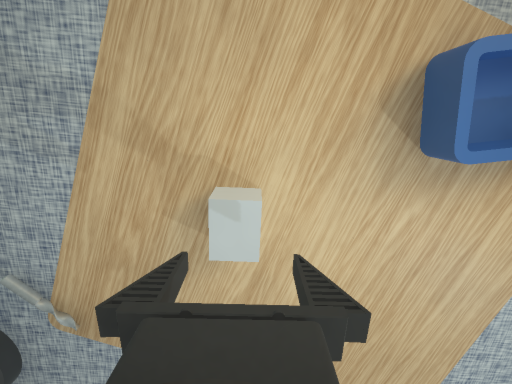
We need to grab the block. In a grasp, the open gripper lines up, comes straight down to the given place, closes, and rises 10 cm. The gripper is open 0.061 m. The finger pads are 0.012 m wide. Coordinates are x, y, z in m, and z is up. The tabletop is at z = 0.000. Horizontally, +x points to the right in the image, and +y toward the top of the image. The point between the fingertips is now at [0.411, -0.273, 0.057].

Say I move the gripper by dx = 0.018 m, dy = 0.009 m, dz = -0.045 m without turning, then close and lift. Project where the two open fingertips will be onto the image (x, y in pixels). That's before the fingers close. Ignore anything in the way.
[227, 217] and [309, 219]

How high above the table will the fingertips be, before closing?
0.012 m

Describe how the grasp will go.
A finger hits the block on the way in.
